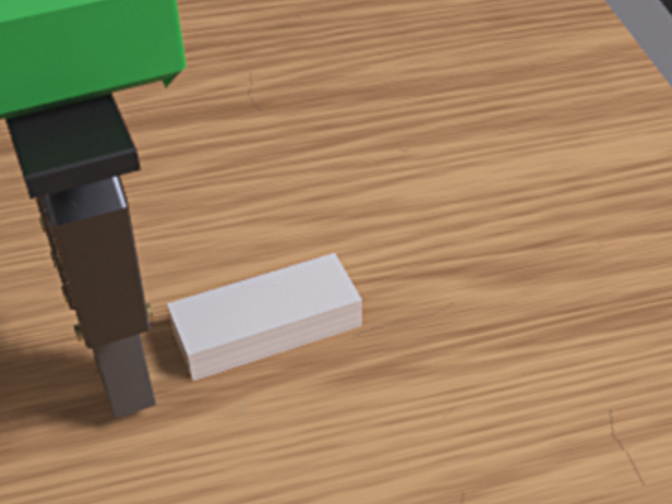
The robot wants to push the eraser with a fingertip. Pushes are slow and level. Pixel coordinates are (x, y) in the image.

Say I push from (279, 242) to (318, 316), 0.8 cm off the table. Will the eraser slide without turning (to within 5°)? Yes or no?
No
